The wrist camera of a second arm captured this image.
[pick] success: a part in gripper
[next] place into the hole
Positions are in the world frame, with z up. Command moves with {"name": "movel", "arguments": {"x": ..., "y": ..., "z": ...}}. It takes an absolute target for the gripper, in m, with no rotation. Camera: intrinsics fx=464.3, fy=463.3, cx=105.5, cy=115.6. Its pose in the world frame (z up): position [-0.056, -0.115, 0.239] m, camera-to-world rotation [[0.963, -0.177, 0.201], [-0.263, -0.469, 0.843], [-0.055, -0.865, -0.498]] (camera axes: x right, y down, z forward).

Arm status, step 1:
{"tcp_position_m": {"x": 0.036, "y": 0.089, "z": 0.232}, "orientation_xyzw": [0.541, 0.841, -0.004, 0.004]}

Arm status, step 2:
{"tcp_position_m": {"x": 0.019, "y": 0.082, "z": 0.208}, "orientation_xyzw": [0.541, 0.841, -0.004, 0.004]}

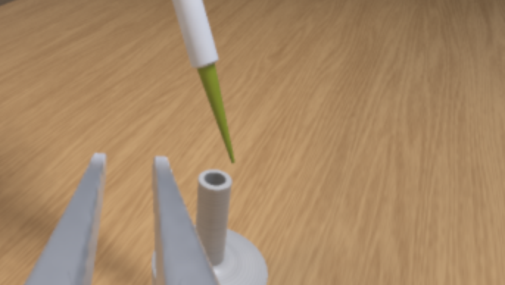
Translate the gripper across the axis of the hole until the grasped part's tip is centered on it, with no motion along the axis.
{"name": "movel", "arguments": {"x": 0.008, "y": 0.078, "z": 0.208}}
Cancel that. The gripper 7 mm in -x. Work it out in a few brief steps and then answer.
Now at {"x": 0.019, "y": 0.082, "z": 0.208}
Move by {"x": -0.007, "y": 0.000, "z": 0.000}
x: 0.019 - 0.007 = 0.012
y: 0.082 + 0.000 = 0.082
z: 0.208 + 0.000 = 0.208
Answer: {"name": "movel", "arguments": {"x": 0.012, "y": 0.082, "z": 0.208}}
